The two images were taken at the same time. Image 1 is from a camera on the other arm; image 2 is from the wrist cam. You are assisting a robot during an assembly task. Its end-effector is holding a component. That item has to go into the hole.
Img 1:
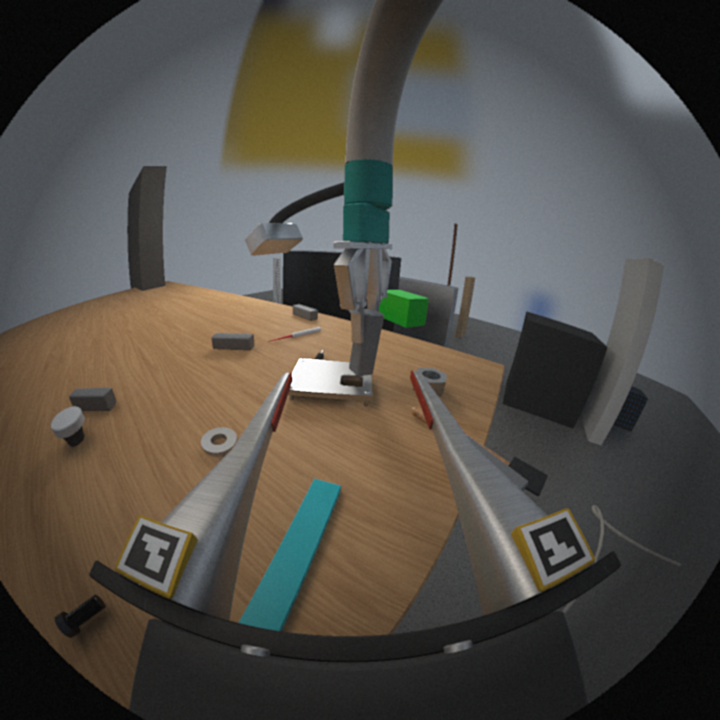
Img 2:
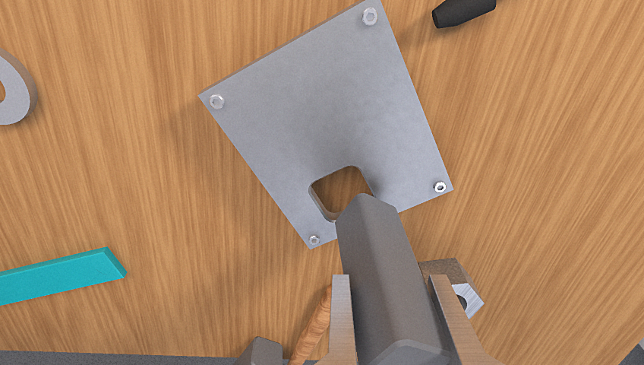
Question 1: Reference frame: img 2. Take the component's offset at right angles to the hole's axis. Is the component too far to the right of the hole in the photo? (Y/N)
Y
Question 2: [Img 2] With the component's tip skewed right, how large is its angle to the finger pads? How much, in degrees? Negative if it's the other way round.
-5
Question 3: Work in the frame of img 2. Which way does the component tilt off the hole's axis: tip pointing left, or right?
Left
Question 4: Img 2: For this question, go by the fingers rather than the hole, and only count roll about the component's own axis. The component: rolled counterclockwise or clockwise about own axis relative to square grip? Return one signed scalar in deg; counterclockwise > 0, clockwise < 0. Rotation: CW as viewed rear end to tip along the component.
-31
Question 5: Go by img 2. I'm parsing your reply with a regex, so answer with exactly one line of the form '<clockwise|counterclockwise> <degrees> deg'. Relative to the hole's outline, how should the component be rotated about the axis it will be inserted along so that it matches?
clockwise 31 deg
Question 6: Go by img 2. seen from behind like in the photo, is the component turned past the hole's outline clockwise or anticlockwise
anticlockwise
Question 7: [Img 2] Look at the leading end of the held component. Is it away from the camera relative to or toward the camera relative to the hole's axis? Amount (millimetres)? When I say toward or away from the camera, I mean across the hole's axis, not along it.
Away, 7 mm
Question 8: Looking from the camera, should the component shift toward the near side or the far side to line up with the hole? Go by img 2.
Near side
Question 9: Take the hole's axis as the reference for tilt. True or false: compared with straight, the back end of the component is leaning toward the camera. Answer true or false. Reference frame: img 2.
false
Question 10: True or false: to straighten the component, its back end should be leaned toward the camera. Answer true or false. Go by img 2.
true
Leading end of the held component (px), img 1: [360, 371]
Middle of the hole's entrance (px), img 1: [352, 380]
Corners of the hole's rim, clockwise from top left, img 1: [341, 374], [363, 376], [363, 386], [340, 385]
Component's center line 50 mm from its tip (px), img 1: [367, 330]
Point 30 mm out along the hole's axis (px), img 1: [353, 356]
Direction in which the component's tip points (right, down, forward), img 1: [-0.14, 0.91, 0.39]
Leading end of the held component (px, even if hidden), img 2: [365, 215]
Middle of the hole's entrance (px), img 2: [342, 195]
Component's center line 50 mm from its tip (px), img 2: [391, 309]
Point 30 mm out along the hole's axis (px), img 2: [348, 237]
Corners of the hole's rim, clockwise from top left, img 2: [306, 186], [356, 163], [377, 204], [330, 224]
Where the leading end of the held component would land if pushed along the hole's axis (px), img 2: [362, 204]
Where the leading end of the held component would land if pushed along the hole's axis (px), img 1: [360, 378]
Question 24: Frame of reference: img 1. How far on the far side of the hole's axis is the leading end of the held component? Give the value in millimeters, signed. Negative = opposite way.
6
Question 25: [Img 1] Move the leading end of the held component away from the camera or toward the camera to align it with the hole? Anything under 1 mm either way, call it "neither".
Toward
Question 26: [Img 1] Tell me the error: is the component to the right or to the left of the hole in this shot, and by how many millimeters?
To the right, 9 millimeters
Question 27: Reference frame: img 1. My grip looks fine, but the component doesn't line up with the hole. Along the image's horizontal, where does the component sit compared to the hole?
To the right of it.
